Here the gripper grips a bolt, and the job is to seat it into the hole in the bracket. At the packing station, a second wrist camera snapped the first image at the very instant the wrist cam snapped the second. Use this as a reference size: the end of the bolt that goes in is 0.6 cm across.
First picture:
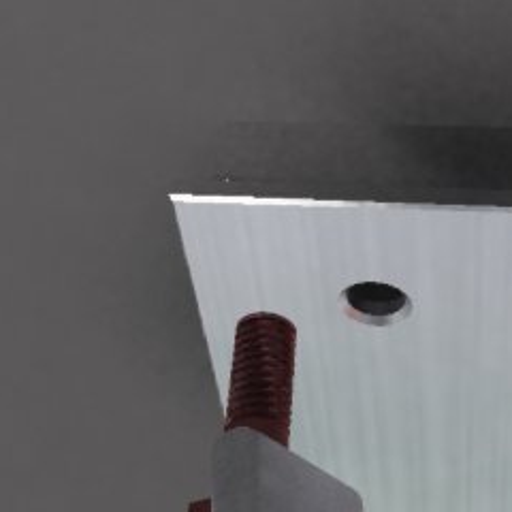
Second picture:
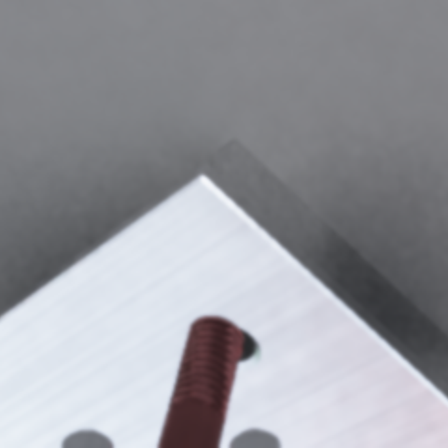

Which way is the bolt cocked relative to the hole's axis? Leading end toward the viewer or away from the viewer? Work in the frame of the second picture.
toward

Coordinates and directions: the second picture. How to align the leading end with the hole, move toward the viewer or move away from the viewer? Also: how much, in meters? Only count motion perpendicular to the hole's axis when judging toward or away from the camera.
0.0142 m away

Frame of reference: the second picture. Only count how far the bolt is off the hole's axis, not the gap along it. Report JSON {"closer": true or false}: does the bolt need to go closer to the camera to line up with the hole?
{"closer": false}

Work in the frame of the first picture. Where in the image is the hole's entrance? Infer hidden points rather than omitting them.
(375, 304)

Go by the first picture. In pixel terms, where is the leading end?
(266, 328)

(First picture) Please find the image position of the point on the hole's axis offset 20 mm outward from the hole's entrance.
(362, 483)

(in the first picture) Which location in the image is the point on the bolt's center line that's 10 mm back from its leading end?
(257, 426)

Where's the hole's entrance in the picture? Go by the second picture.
(229, 348)

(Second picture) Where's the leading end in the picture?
(216, 333)

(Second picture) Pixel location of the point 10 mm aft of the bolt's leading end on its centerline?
(196, 413)

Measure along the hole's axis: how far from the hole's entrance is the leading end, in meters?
0.0110 m

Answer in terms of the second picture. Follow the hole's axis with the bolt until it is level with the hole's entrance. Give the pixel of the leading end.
(237, 261)

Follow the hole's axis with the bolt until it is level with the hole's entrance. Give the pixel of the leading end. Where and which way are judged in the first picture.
(280, 236)

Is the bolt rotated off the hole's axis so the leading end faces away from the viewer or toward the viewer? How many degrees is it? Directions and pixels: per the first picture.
1 degree toward
